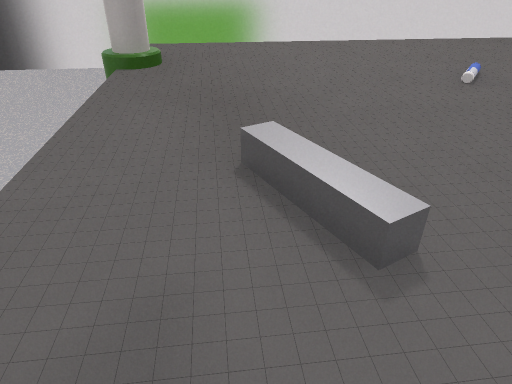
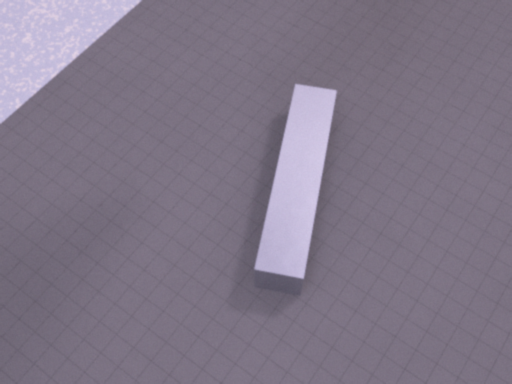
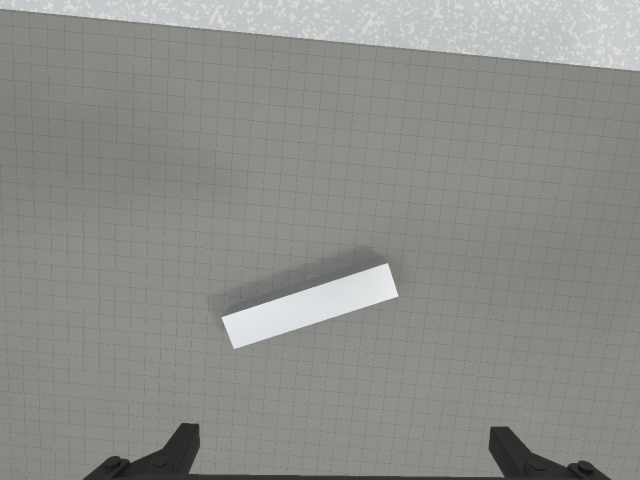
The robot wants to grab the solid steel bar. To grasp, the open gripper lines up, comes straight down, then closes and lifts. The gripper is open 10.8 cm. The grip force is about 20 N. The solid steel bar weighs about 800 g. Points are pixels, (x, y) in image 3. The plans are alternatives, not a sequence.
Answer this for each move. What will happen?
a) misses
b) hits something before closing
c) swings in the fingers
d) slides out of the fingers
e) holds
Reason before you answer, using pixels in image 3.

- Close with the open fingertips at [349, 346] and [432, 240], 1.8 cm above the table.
Way in: clear.
The fingers overlap it by 0.9 cm from their tips.
They meet a corner or a slope.
That's too steep for friction to hold.
Answer: d

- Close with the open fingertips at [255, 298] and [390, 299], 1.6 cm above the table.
Way in: a finger hits the solid steel bar at [252, 308].
Answer: b

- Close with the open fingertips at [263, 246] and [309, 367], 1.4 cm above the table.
Way in: clear.
The fingers overlap it by 1.3 cm from their tips.
Width at the pads: 2.7 cm
Once gripped, the pads press on it head-on.
Weight: about 800 g
Center of mass: [309, 301], 1.9 cm horizontally from the middle of where it's gripped
The pads can hold that.
Answer: e

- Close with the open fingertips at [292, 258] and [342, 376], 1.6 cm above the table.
Way in: clear.
The fingers overlap it by 1.2 cm from their tips.
Width at the pads: 2.7 cm
Once gripped, the pads press on it head-on.
Weight: about 800 g
Center of mass: [309, 301], 0.1 cm horizontally from the middle of where it's gripped
The pads can hold that.
Answer: e

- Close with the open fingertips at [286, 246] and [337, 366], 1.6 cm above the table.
Way in: clear.
The fingers overlap it by 1.2 cm from their tips.
Width at the pads: 2.7 cm
Once gripped, the pads press on it head-on.
Weight: about 800 g
Center of mass: [309, 301], 0.1 cm horizontally from the middle of where it's gripped
The pads can hold that.
Answer: e

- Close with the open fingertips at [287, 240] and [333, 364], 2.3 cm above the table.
Way in: clear.
The fingers overlap it by 0.5 cm from their tips.
Width at the pads: 2.7 cm
Once gripped, the pads press on it head-on.
Weight: about 800 g
Center of mass: [309, 301], 0.2 cm horizontally from the middle of where it's gripped
The pads can hold that.
Answer: e

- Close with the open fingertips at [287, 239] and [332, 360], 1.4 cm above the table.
Way in: clear.
The fingers overlap it by 1.3 cm from their tips.
Width at the pads: 2.7 cm
Once gripped, the pads press on it head-on.
Weight: about 800 g
Center of mass: [309, 301], 0.1 cm horizontally from the middle of where it's gripped
The pads can hold that.
Answer: e

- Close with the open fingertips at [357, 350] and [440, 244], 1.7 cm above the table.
Way in: clear.
The fingers overlap it by 1.0 cm from their tips.
They meet a corner or a slope.
That's too steep for friction to hold.
Answer: d
